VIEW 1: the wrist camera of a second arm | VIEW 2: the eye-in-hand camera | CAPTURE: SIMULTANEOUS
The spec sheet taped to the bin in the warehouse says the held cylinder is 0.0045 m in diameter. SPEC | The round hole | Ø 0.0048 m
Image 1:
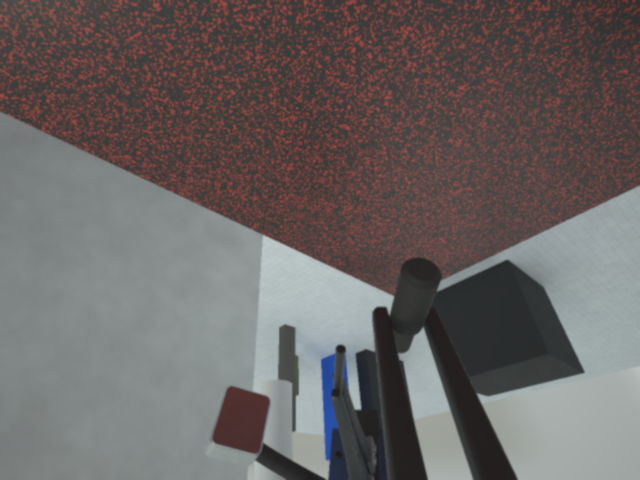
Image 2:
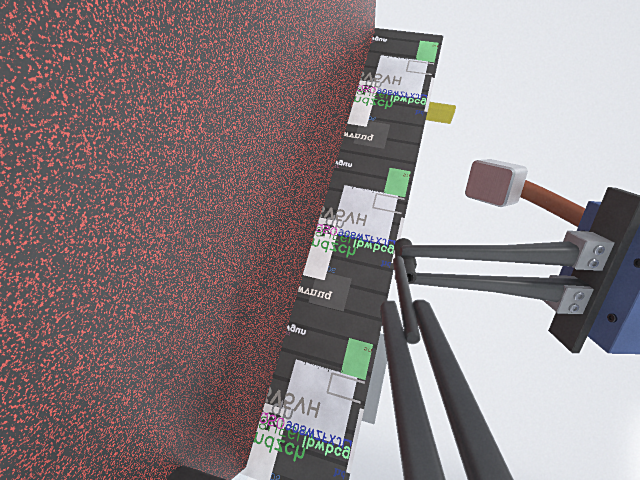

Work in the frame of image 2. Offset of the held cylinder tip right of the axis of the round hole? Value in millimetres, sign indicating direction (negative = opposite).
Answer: -3.6

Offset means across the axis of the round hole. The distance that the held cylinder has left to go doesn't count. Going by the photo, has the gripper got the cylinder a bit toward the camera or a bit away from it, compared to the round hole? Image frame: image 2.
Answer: A bit toward the camera, 21.6 mm.

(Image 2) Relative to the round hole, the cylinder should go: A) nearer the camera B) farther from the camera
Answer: B

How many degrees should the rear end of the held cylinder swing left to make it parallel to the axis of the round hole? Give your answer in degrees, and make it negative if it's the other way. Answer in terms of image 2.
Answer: +2
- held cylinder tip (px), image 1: x=340, y=348
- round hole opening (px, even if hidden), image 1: x=398, y=343
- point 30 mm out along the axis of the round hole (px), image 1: x=387, y=377
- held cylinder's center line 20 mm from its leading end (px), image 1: x=339, y=370
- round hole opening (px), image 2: x=408, y=277
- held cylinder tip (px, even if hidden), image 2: x=398, y=260
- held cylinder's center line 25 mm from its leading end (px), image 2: x=403, y=289
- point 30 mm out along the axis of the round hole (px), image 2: x=413, y=310
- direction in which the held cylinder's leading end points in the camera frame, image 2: [0.12, -0.38, 0.92]
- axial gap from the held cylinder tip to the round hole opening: 23.3 mm
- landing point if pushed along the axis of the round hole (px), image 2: x=395, y=240
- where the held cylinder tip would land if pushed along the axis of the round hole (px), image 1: x=343, y=319
